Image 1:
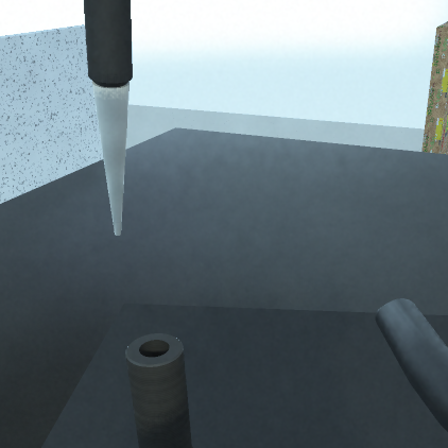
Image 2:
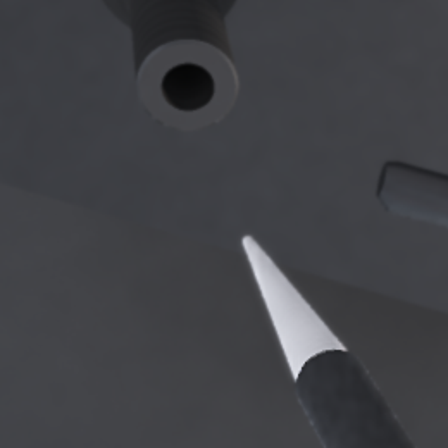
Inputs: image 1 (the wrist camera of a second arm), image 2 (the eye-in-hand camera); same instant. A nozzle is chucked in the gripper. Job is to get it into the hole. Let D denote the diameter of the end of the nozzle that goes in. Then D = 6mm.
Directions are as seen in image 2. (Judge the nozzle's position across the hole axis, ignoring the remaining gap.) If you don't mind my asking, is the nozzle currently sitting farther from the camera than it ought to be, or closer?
farther
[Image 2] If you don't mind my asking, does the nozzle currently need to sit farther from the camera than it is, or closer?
closer
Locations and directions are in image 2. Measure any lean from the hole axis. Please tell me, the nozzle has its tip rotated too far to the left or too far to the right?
Too far to the left.
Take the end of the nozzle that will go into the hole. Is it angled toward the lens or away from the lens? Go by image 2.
Away from the lens
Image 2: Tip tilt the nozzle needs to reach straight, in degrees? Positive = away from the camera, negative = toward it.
-3°
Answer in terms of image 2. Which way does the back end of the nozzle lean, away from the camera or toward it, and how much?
Toward the camera, 3 degrees.
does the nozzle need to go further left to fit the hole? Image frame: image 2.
yes
